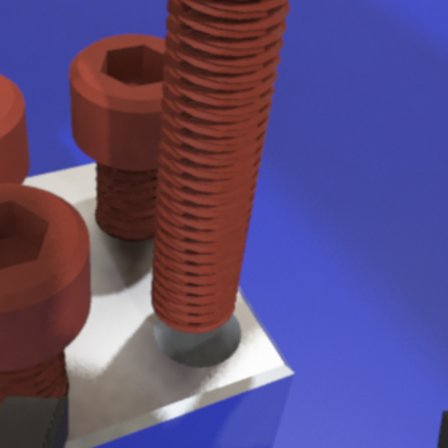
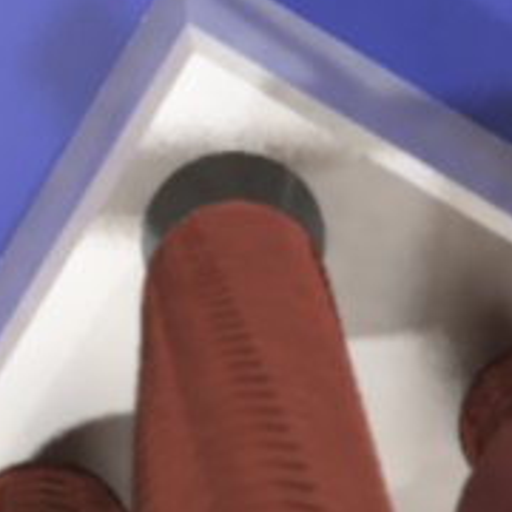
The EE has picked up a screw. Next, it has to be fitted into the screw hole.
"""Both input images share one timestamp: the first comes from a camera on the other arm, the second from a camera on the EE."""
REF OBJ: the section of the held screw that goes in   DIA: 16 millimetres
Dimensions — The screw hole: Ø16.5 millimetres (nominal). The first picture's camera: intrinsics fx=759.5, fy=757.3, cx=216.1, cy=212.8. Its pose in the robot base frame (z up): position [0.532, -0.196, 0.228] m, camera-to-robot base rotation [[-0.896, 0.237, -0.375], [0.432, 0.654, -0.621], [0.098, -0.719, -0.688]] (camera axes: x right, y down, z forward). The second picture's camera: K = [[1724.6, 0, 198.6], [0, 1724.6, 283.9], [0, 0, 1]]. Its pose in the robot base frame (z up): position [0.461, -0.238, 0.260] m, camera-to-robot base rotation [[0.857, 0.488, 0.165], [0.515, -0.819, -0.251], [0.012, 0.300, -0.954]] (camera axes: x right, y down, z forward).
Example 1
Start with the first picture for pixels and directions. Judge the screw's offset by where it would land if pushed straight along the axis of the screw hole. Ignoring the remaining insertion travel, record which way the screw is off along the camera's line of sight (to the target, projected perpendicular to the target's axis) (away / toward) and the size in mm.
Away, 1.0 mm
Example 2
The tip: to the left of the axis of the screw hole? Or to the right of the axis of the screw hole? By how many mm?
1.7 mm left
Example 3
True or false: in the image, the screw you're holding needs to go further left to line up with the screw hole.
False
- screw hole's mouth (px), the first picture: (198, 331)
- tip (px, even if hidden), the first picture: (192, 301)
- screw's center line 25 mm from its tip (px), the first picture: (204, 201)
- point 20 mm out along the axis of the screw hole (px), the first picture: (207, 259)
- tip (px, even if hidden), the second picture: (235, 288)
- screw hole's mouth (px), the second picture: (233, 241)
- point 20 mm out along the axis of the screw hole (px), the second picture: (241, 313)
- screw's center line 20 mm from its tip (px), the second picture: (243, 370)
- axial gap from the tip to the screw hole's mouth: 7.4 mm
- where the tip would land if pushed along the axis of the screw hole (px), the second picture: (232, 262)
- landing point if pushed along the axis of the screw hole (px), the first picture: (189, 325)
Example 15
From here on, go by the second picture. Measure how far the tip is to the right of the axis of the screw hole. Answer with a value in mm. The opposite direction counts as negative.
-0.3
